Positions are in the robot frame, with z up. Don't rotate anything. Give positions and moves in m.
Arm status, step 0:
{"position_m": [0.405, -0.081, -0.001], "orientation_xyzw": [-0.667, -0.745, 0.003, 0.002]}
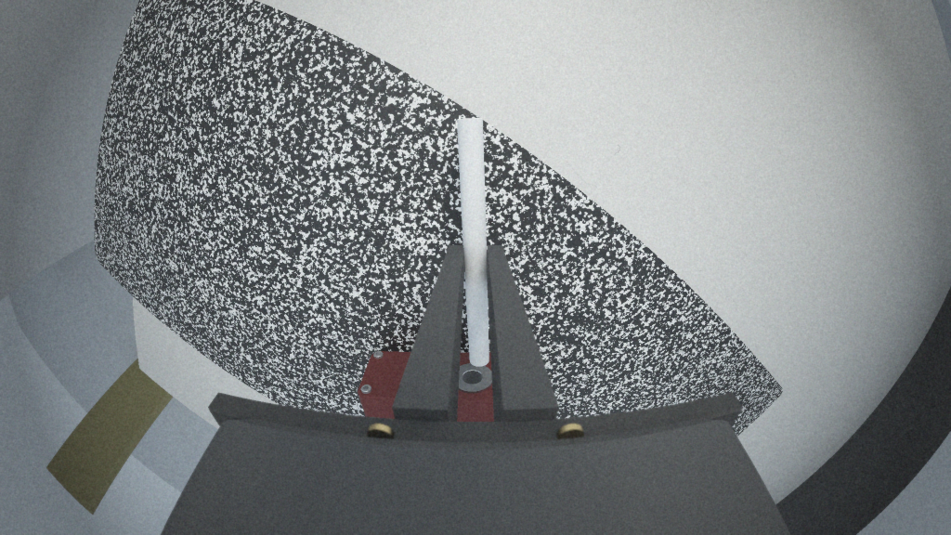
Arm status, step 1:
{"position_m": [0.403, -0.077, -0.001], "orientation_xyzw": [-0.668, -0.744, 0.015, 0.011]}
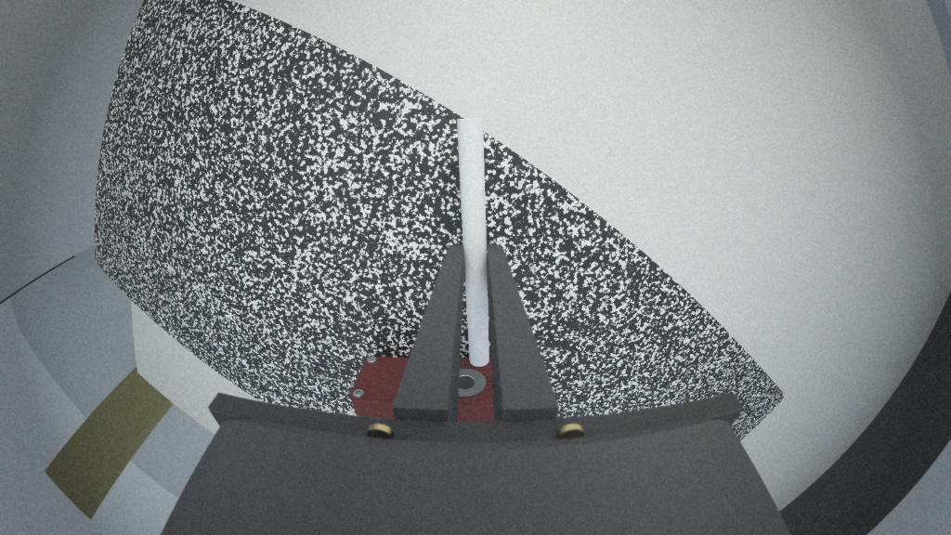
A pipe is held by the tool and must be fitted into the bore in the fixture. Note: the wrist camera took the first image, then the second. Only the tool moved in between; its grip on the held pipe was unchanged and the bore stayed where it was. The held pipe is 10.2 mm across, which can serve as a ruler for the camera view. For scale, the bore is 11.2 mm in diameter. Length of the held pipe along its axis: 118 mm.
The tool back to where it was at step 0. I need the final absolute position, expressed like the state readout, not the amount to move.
[0.405, -0.081, -0.001]
